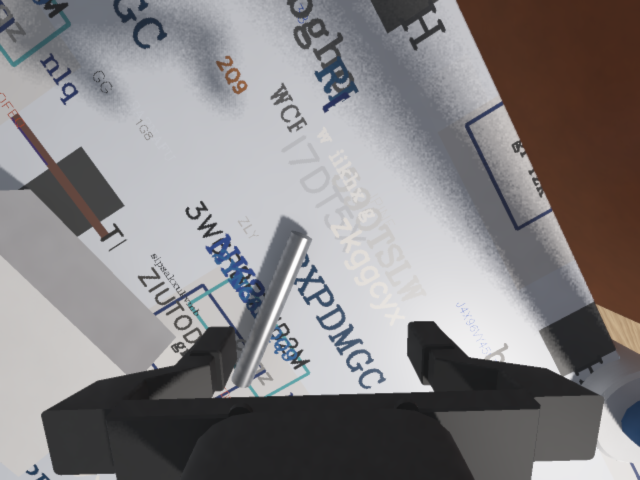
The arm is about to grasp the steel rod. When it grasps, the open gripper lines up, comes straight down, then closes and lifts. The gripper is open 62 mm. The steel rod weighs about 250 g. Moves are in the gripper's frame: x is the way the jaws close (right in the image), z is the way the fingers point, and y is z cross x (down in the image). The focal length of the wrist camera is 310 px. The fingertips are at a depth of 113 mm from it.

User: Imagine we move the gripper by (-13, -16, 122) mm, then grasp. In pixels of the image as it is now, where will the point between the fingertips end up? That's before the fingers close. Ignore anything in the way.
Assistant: (301, 237)

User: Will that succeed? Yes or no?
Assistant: No
